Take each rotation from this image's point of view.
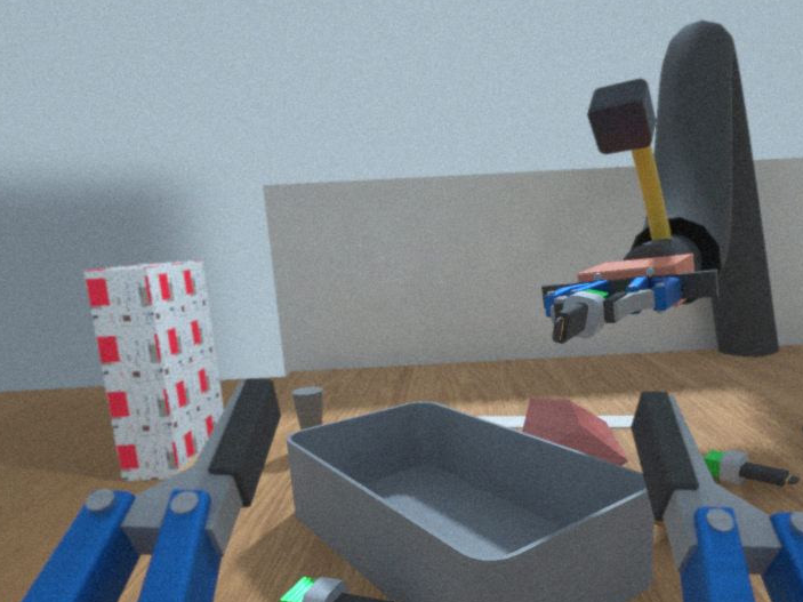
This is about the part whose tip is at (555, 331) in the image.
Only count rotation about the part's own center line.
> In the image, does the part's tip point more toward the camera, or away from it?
toward

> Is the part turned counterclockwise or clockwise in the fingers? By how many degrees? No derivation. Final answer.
clockwise, 16°
